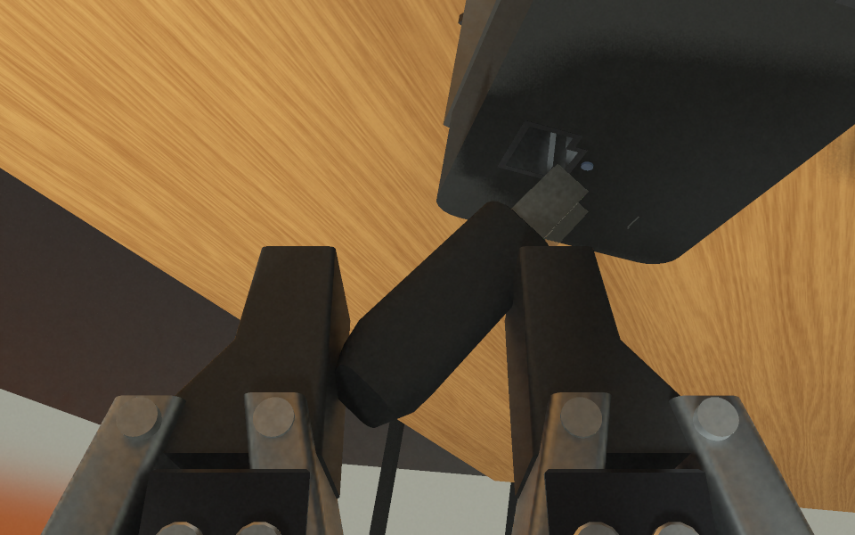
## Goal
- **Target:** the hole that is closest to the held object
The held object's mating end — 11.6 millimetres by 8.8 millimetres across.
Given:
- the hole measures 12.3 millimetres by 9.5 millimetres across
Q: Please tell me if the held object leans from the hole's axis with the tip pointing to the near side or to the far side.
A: Far side

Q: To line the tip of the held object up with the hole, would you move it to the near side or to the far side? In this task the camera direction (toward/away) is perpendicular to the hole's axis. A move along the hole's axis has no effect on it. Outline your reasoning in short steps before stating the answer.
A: Tip at x=556, y=196, hole at x=538, y=152
Gap along the axis ≈ 5.6 mm
Pushed straight in, it lands at x=559, y=167
Its miss has a component of 13.6 px to the far side
Scale that way ≈ 3.34 px/mm
Offset = 13.6 / 3.34 = 4.1 mm
Final answer: Near side

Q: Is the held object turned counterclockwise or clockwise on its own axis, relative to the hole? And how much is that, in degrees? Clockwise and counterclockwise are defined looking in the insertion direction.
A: 4° clockwise

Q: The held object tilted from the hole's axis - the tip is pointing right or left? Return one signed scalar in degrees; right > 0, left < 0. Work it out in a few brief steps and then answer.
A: Tip at x=556, y=196
50 mm back along its center line: x=359, y=395
If it were straight, that would be at x=524, y=506
The difference has a component of 168.1 px left
At about 7.47 px/mm, that's 168.1 / 7.47 = 22.5 mm
Its back end leans asin(22.5 / 50) = 27° that way, so its tip points right
Final answer: 27

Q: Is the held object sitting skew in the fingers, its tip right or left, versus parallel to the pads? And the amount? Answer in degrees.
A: 37° right

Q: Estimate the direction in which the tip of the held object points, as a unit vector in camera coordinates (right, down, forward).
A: [0.60, -0.56, 0.57]

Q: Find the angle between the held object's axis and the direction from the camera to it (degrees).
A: 45

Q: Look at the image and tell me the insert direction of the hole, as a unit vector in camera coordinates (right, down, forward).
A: [0.16, -0.90, 0.41]

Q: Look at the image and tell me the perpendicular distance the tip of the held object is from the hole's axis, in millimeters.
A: 5.6

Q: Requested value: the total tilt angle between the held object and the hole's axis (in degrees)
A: 34
